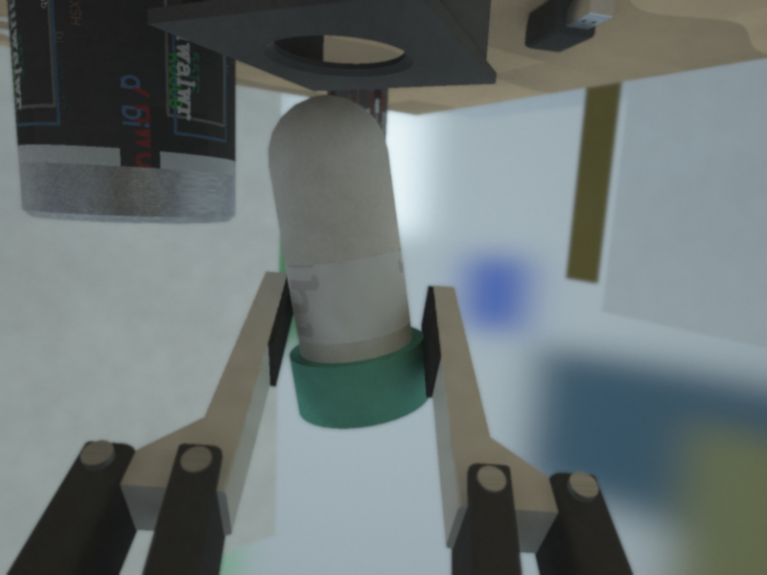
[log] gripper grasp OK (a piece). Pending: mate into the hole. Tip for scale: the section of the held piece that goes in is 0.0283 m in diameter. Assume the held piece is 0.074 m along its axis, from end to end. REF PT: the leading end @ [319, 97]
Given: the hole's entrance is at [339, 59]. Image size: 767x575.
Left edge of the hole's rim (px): [273, 53]
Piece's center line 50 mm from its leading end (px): [351, 307]
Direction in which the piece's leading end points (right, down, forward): [-0.13, -0.97, -0.19]
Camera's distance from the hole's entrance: 12.5 cm
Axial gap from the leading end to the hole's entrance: 7.8 mm
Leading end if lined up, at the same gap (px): [338, 95]
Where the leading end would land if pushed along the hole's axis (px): [320, 62]
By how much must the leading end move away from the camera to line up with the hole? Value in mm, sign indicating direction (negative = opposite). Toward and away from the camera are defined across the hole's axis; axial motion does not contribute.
-4.0
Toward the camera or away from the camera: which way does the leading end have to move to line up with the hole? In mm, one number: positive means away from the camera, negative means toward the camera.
-4.0
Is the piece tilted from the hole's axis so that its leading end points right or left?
Left
